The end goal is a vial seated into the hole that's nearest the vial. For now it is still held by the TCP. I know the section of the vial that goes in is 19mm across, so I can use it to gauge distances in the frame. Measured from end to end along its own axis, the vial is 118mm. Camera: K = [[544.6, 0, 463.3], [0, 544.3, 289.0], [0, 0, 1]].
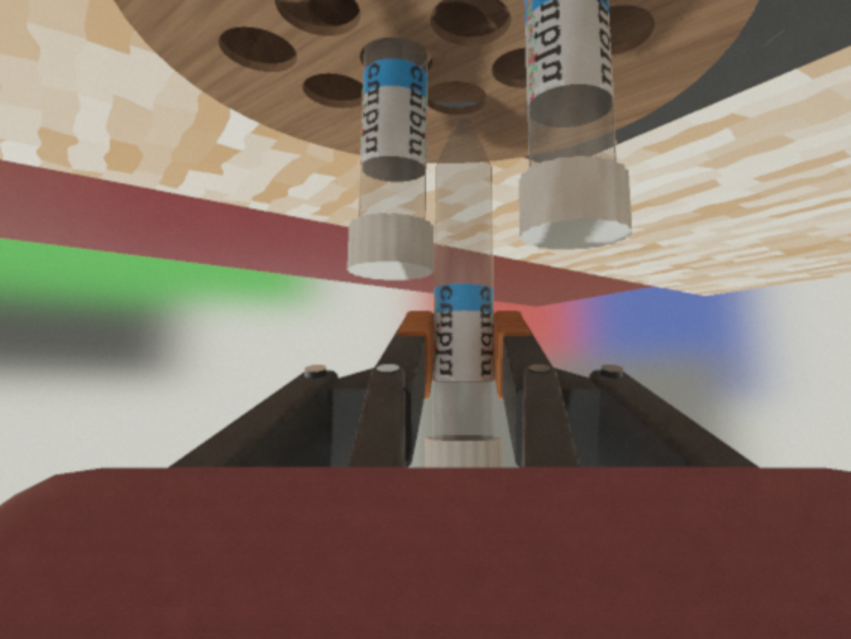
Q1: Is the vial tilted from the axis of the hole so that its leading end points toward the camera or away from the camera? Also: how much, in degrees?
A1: 0°
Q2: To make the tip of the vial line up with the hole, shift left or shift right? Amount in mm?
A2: Left, 3 mm
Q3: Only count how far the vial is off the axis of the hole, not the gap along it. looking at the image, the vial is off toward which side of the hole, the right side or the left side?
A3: the right side
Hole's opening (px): [455, 99]
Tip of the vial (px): [463, 121]
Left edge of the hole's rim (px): [424, 98]
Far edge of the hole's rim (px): [455, 114]
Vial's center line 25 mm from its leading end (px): [463, 190]
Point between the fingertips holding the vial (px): [463, 341]
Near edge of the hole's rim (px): [455, 81]
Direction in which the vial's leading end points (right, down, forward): [0.00, -0.98, 0.18]
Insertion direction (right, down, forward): [0.00, -0.98, 0.18]
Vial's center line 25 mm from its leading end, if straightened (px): [463, 190]
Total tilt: 0°
